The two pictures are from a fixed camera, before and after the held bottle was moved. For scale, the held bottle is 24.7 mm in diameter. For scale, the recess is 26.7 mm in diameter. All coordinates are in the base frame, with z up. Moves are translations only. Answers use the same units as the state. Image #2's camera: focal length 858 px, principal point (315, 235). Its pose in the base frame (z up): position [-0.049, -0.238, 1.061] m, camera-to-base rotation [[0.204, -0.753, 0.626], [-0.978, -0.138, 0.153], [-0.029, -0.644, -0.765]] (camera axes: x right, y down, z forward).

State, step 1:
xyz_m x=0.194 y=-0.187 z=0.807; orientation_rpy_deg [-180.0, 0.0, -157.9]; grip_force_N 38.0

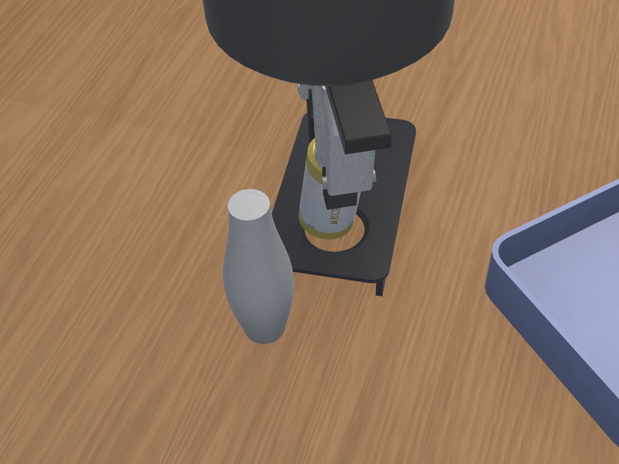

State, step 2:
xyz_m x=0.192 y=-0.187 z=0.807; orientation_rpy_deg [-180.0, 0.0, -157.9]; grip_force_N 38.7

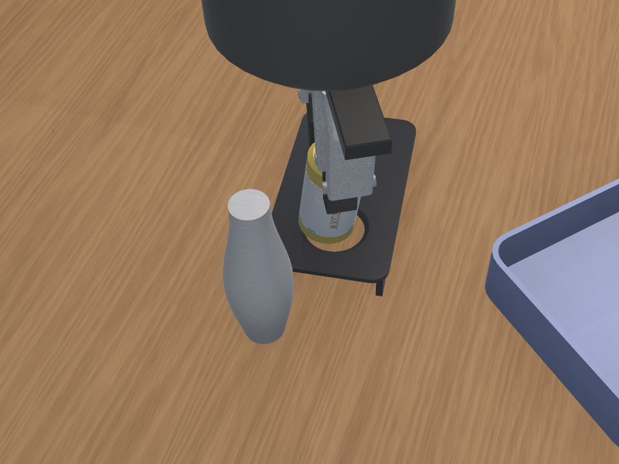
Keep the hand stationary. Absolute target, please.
x=0.192 y=-0.187 z=0.807
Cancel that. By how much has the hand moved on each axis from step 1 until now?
x=-0.002 y=0.000 z=0.000
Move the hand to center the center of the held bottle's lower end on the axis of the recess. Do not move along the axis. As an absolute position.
x=0.193 y=-0.191 z=0.807
